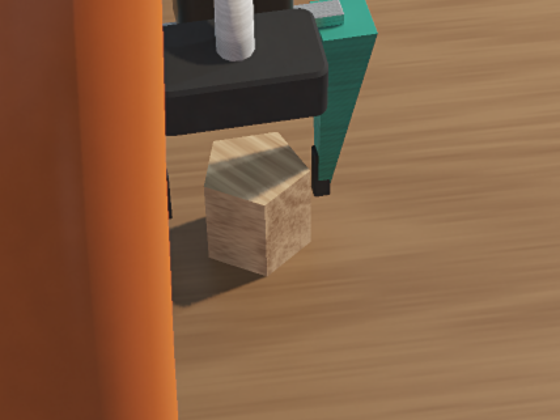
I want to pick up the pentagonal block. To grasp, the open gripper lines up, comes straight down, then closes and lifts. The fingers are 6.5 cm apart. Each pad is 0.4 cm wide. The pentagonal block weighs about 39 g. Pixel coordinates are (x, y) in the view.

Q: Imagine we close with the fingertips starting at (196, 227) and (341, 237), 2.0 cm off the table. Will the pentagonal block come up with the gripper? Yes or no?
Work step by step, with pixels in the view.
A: Way in: clear.
The fingers overlap it by 2.5 cm from their tips.
Width at the pads: 3.3 cm
Once gripped, the pads press on it about 20° from head-on.
Weight: about 39 g
Center of mass: (255, 203), 1.6 cm horizontally from the middle of where it's gripped
The pads can hold that.
Answer: Yes
